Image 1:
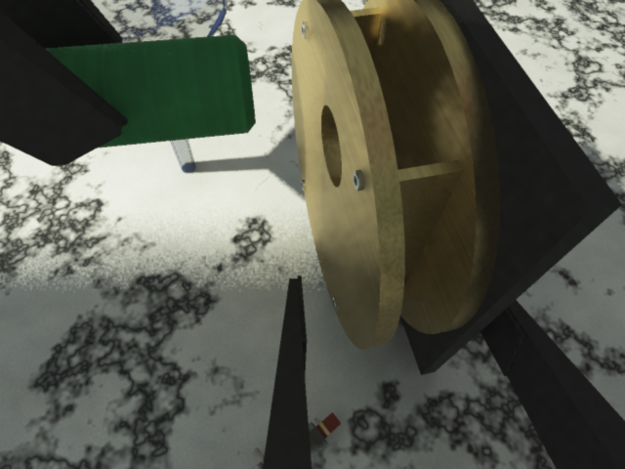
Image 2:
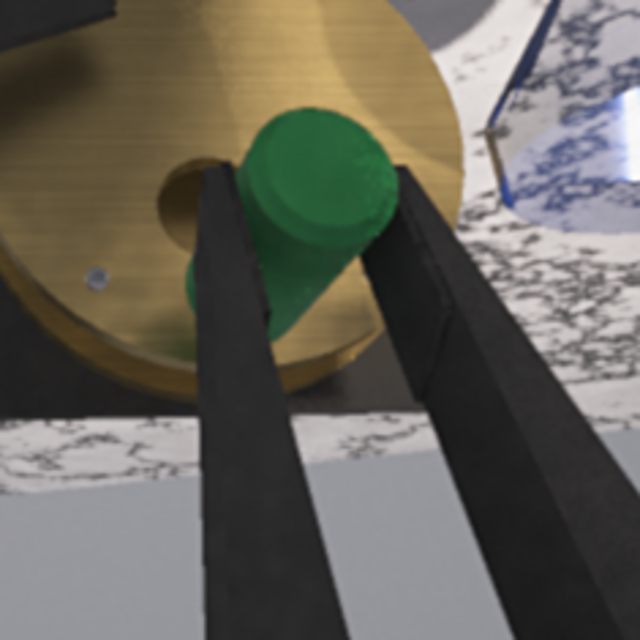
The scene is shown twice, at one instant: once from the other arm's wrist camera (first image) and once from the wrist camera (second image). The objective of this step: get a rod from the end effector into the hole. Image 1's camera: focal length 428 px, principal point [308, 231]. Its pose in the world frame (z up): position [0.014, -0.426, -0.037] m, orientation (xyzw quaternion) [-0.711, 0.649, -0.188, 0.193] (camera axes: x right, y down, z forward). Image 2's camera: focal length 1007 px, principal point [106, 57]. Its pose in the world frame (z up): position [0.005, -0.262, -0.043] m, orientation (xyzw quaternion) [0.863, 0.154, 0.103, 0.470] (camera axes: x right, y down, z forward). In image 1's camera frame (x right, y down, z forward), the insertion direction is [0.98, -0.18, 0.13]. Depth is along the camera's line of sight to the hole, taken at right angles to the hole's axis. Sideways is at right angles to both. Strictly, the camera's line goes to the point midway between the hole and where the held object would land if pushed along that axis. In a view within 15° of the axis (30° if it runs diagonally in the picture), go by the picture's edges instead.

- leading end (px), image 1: [251, 84]
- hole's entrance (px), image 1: [330, 147]
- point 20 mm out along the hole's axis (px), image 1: [258, 158]
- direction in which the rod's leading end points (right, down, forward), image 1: [0.99, -0.13, 0.11]
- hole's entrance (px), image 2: [211, 207]
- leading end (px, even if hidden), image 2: [241, 291]
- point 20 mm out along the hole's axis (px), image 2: [228, 161]
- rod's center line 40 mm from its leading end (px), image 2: [309, 194]
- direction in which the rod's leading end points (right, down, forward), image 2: [-0.12, 0.53, 0.84]
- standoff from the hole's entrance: 19 mm
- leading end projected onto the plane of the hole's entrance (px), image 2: [222, 327]
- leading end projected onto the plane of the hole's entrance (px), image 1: [337, 73]
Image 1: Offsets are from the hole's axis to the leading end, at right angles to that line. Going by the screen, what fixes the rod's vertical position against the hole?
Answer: Bring it lower
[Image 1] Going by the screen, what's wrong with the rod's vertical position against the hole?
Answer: It's high
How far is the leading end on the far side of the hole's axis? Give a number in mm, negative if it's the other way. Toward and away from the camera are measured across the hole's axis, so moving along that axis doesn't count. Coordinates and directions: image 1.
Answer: -17
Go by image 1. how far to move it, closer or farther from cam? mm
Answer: farther, 17 mm
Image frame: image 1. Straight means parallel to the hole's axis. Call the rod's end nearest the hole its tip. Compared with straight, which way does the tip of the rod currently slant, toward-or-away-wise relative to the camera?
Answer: Toward the camera
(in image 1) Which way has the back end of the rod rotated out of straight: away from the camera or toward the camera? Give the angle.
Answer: Away from the camera, 2°
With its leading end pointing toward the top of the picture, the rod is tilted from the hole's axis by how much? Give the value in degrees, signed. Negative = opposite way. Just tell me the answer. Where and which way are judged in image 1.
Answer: -3
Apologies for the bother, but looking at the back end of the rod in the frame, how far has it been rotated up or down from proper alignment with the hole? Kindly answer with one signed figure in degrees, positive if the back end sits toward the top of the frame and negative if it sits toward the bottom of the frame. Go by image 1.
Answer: +3°
